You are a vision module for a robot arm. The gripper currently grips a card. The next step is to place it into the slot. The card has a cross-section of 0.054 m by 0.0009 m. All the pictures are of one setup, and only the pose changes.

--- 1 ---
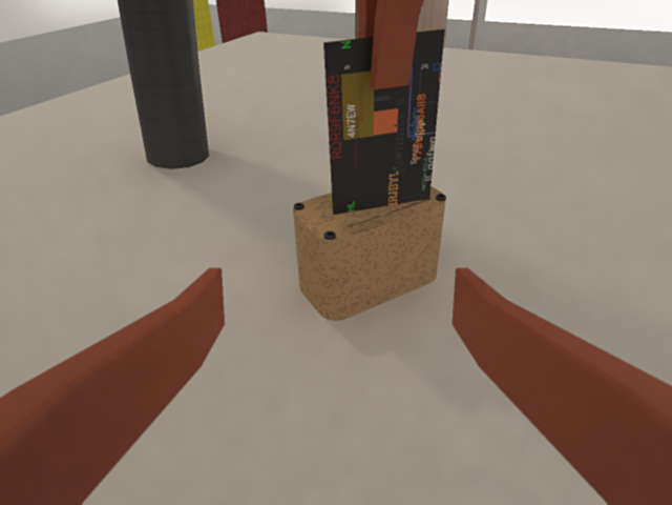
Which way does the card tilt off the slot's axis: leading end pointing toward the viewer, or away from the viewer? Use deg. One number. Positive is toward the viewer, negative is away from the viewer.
-2.5

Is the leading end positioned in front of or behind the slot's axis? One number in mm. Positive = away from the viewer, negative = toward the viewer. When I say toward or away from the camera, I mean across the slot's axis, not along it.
-3.9

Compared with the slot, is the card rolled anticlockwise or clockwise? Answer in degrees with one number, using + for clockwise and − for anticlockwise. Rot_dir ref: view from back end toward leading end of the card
17.1

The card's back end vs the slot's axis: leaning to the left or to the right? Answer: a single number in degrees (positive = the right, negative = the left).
-0.8

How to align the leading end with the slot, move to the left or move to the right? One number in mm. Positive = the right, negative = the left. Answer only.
4.8

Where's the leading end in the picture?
(382, 206)

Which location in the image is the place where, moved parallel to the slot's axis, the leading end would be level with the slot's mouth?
(381, 215)

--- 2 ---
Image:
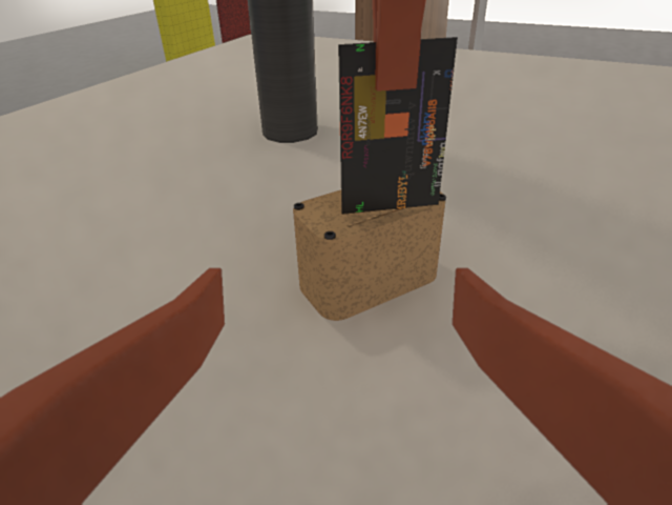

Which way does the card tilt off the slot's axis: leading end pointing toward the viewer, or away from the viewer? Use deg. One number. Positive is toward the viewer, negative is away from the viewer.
0.0

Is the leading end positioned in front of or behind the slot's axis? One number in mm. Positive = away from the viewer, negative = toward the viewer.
-0.2

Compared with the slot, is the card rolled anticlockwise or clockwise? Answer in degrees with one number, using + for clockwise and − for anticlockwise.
21.7

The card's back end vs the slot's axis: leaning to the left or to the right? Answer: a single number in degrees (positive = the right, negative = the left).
0.0

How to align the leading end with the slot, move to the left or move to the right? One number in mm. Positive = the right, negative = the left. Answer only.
0.2

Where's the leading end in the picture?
(390, 209)

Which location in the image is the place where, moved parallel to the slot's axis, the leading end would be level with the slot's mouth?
(390, 211)

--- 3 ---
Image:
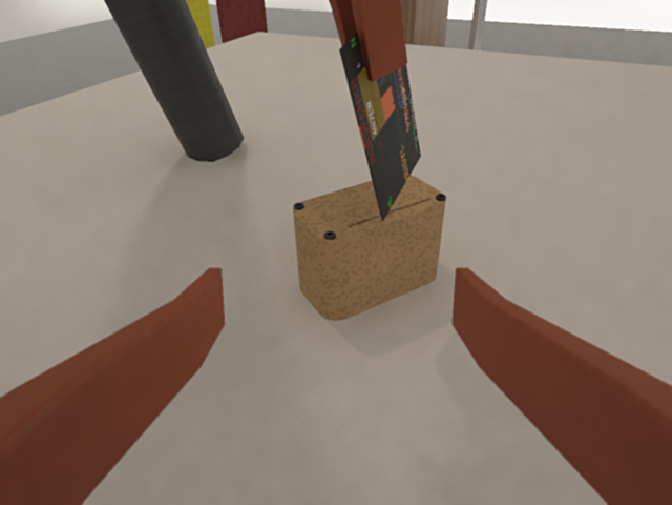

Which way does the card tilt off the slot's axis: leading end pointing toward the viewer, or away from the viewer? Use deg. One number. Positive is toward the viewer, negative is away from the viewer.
-10.1

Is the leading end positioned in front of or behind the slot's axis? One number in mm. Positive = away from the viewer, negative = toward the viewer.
-1.9

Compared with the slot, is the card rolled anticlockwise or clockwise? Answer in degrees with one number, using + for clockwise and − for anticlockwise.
-31.3

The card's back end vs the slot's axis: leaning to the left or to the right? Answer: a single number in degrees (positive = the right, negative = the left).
-11.9

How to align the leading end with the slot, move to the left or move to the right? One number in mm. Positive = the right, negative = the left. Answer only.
-5.7

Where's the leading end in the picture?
(402, 186)

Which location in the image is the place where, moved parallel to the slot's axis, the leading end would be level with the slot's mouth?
(401, 214)

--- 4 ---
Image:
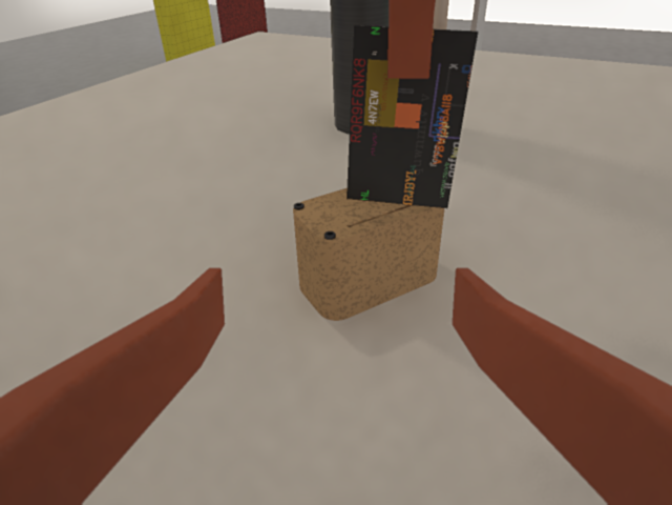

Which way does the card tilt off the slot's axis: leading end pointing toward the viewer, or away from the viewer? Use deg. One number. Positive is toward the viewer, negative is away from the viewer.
2.7

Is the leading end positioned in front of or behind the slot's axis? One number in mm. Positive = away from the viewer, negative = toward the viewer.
-2.1

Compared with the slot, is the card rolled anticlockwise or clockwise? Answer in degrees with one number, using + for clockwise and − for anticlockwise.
39.3

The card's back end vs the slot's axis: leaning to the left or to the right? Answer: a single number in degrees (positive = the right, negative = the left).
2.6

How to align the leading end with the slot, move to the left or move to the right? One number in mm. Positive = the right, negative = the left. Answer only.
-2.9

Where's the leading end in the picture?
(396, 203)

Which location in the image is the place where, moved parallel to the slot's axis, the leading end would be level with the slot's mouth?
(395, 214)

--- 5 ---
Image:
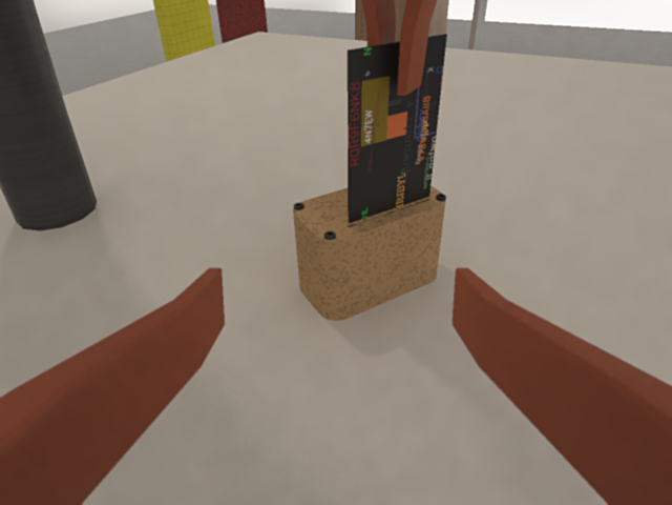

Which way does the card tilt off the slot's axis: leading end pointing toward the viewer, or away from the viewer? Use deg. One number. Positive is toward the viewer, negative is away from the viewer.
-0.2

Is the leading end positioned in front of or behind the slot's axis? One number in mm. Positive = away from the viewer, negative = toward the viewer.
0.3

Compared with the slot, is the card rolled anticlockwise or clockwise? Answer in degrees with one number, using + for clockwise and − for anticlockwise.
0.0

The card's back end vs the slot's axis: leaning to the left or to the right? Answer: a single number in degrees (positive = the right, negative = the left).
0.3

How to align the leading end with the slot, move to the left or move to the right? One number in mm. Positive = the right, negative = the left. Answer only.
0.2

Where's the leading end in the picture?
(390, 209)

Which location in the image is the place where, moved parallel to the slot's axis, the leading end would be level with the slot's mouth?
(390, 211)

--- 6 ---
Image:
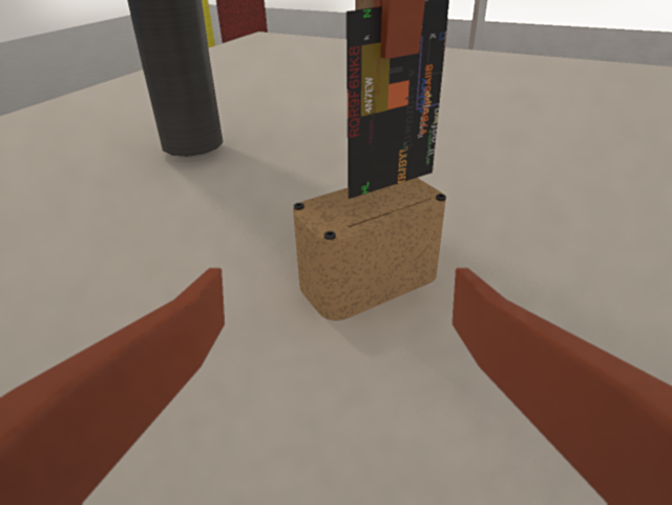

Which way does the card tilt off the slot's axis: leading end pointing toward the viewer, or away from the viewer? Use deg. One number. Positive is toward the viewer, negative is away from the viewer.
0.0

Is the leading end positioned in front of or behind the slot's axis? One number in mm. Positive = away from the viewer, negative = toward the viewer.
0.0

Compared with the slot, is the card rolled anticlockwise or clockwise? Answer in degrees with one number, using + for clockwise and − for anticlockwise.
0.0

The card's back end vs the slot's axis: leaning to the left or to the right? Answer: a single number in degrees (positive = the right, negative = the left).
0.0

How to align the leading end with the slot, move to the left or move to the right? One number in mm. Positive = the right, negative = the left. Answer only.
0.0

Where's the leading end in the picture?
(392, 185)

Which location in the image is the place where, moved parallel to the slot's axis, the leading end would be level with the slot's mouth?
(390, 211)

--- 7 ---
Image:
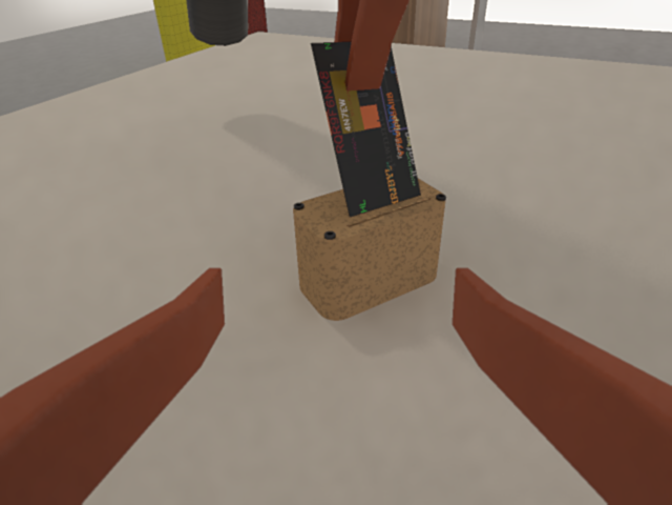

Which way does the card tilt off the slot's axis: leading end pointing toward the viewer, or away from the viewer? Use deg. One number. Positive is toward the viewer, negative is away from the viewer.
24.4

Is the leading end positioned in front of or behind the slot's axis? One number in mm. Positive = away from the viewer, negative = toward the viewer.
-1.5

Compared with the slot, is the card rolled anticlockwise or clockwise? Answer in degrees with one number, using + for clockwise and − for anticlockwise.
-11.0

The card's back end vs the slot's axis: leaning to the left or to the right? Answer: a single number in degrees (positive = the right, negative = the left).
-14.4

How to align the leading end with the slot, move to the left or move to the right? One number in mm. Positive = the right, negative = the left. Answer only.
2.0

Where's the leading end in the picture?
(387, 205)

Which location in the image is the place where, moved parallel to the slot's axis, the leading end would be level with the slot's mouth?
(387, 213)

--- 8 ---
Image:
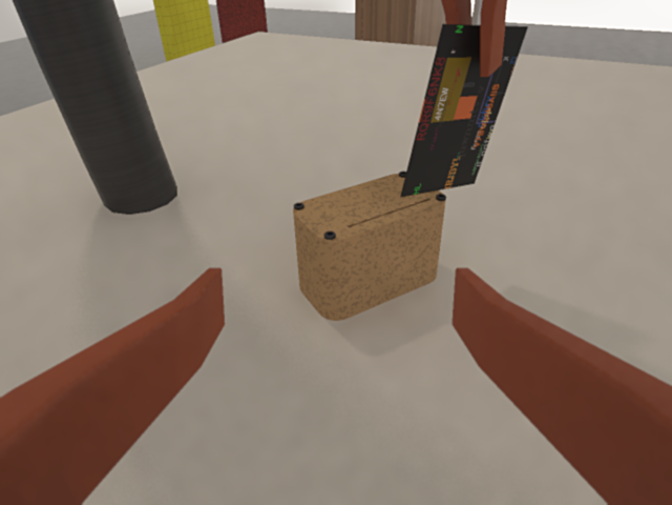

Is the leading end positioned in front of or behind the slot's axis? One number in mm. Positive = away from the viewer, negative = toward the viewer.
17.8

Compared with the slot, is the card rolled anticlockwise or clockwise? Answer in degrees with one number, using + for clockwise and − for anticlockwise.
0.5

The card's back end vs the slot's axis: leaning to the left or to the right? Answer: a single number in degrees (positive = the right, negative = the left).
9.1

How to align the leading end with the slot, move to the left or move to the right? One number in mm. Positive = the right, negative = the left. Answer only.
-25.4

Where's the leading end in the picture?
(439, 190)

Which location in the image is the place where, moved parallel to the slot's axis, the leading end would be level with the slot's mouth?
(438, 199)
